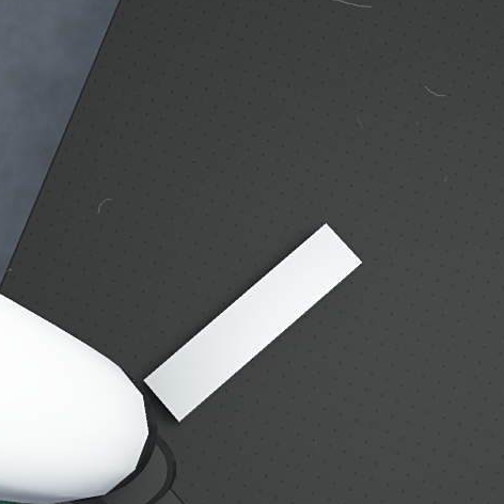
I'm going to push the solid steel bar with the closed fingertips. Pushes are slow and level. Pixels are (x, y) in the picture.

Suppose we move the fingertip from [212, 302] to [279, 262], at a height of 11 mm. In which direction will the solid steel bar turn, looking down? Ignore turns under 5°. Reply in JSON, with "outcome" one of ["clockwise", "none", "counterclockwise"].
{"outcome": "none"}
